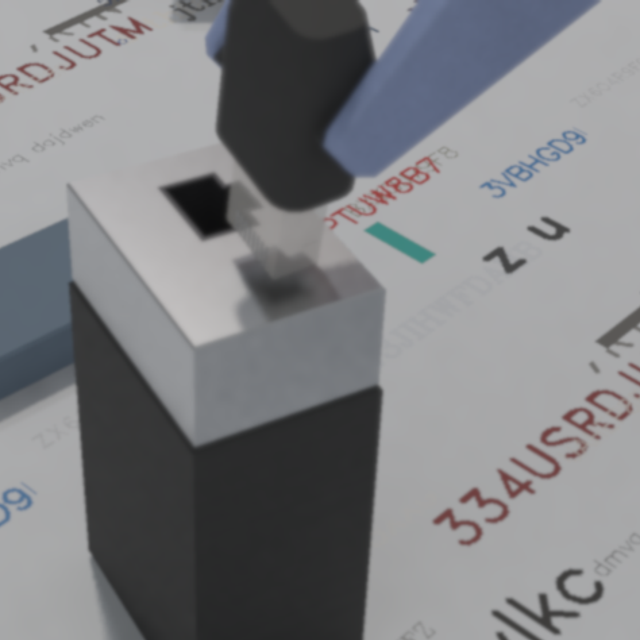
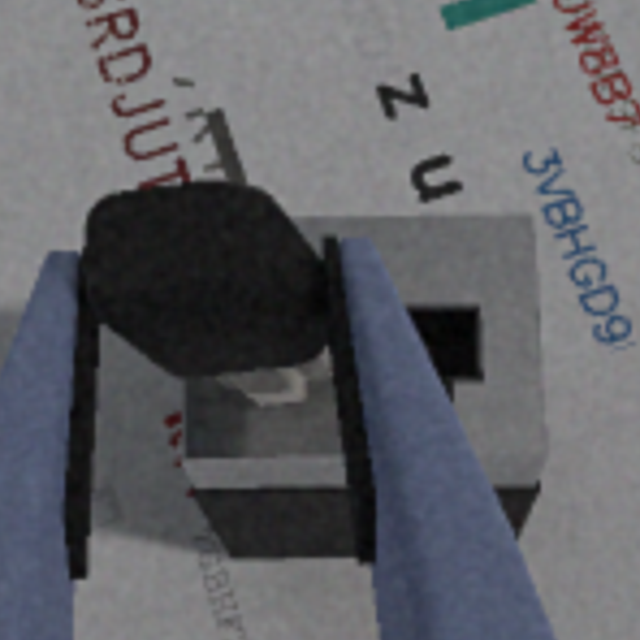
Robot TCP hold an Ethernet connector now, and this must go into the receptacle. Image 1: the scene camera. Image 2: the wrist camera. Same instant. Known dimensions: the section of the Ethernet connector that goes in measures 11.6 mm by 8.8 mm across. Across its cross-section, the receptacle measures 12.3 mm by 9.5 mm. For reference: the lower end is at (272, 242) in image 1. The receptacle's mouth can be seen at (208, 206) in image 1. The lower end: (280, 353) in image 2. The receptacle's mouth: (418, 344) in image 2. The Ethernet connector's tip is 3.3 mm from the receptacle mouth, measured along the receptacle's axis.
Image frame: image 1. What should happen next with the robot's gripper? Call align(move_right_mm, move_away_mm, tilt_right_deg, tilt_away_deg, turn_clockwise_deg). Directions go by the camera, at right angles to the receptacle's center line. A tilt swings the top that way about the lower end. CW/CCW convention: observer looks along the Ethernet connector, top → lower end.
align(-8.3, 12.4, -5, 11, 3)
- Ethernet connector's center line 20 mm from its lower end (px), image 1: (288, 128)
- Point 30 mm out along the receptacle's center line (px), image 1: (207, 5)
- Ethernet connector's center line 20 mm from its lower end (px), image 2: (228, 300)
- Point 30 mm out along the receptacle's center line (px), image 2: (423, 262)
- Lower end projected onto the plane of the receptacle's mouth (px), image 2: (282, 360)
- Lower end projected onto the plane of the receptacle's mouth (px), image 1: (271, 263)
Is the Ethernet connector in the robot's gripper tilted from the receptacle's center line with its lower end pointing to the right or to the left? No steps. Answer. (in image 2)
Right
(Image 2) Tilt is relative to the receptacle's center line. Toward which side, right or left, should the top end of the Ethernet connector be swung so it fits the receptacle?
right
